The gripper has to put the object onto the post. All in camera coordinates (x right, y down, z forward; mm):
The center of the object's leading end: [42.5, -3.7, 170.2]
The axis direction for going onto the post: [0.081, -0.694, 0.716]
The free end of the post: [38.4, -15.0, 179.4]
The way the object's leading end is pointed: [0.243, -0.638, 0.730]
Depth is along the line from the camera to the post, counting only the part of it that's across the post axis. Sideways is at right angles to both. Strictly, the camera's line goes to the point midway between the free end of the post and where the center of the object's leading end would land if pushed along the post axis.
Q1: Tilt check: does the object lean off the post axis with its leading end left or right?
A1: right
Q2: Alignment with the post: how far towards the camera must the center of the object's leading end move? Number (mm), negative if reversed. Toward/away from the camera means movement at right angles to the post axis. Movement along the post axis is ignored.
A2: 3
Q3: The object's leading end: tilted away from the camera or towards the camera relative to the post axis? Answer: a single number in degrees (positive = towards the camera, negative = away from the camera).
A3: -5
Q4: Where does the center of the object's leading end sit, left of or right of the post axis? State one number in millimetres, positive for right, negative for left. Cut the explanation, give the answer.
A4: 5
